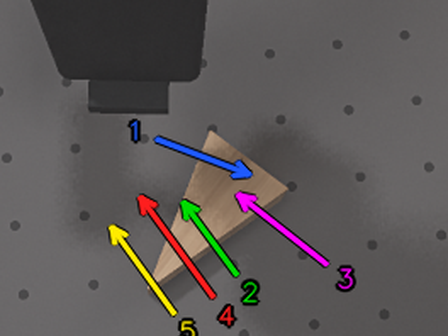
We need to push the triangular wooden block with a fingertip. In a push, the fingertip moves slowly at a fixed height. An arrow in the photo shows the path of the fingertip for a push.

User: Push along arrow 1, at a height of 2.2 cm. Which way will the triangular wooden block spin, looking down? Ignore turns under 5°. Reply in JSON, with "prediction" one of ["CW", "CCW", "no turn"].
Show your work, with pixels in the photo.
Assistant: The push goes from (157, 139) to (248, 174).
In the photo, it goes mostly right.
The center of mass is at (213, 208). Projected to the push's height, it's at (214, 204).
The push's line passes above the center of mass.
Pushing right, above the center of mass, turns it clockwise.
Answer: {"prediction": "CW"}
